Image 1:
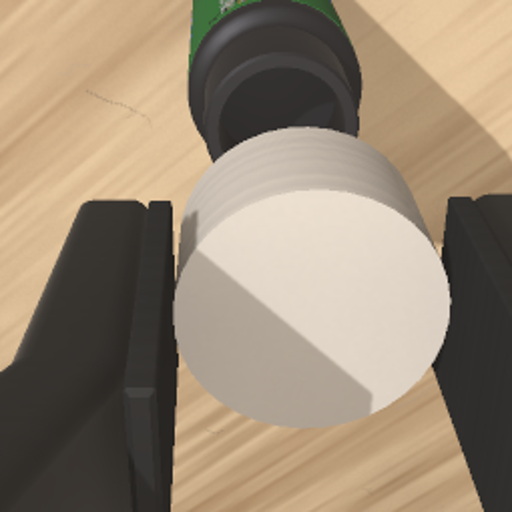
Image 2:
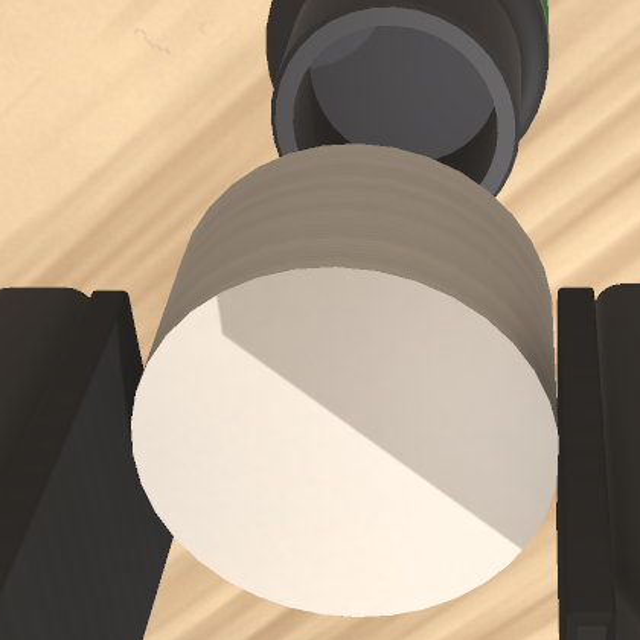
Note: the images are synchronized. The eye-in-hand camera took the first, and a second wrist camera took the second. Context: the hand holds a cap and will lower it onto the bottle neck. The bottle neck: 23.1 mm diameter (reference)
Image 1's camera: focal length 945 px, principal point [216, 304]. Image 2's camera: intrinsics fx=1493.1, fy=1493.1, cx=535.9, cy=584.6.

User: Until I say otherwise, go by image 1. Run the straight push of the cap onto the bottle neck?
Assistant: Yes. It's lined up and straight, so slide it straight on.
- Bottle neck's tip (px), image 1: [281, 130]
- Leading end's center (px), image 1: [298, 240]
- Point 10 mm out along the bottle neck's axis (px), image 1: [286, 155]
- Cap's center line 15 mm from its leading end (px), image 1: [309, 304]
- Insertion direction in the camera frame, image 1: [-0.01, -0.51, 0.86]
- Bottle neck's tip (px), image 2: [395, 128]
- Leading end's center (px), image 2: [366, 319]
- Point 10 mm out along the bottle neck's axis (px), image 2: [387, 174]
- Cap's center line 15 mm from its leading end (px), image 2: [350, 435]
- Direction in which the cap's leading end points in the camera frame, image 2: [-0.01, -0.65, 0.76]
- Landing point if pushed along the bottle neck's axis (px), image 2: [399, 125]
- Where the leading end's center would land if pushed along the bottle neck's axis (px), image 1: [279, 132]

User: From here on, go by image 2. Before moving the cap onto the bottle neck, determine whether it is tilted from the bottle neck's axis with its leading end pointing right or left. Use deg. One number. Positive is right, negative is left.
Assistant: -1
